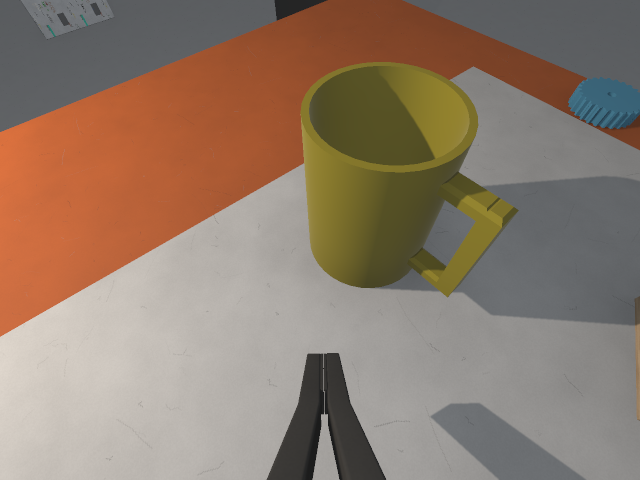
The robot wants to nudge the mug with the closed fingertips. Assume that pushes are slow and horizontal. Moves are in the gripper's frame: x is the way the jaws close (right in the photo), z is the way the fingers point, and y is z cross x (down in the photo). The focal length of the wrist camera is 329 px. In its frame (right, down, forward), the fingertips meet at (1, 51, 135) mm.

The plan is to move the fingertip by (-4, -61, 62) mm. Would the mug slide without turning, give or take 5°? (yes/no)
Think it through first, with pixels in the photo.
The push goes from (323, 364) to (312, 201).
In the photo, it goes mostly up.
The center of mass is at (380, 202).
The push's line passes left of the center of mass.
Pushing up, left of the center of mass, turns it clockwise.
Answer: no

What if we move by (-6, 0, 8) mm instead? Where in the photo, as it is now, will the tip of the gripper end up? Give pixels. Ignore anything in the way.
(310, 353)

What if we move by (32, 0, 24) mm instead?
(389, 334)

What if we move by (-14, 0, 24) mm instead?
(293, 336)

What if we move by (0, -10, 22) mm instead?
(322, 318)
